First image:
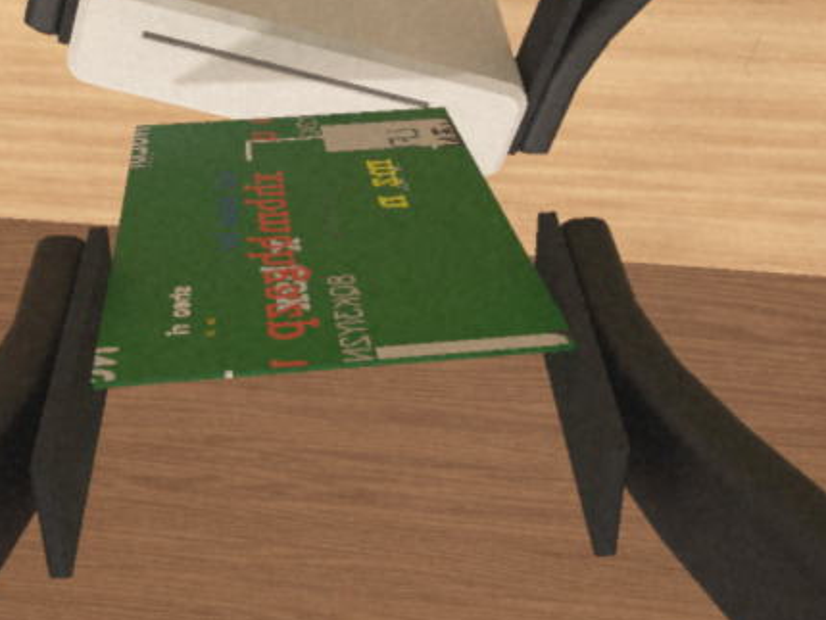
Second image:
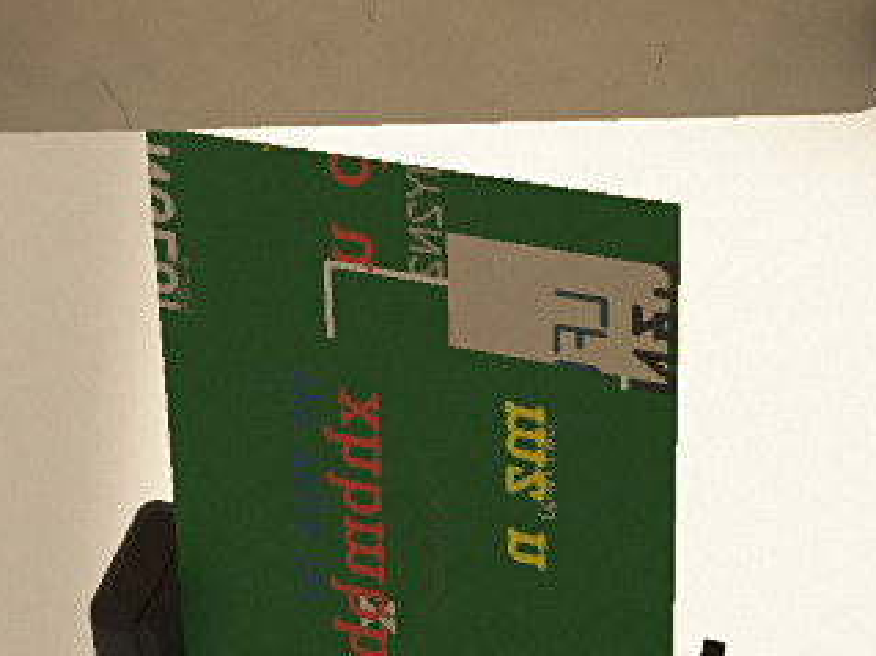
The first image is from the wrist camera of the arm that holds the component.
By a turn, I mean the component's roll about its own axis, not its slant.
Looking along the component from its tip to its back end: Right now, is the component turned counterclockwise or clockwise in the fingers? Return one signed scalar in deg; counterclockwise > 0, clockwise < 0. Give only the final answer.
0
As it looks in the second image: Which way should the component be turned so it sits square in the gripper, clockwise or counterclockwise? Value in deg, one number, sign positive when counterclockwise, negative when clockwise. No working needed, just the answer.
0
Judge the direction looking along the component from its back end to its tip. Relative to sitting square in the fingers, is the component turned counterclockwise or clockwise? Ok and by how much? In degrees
0°
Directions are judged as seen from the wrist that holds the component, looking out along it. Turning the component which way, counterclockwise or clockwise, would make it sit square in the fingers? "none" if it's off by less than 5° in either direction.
none
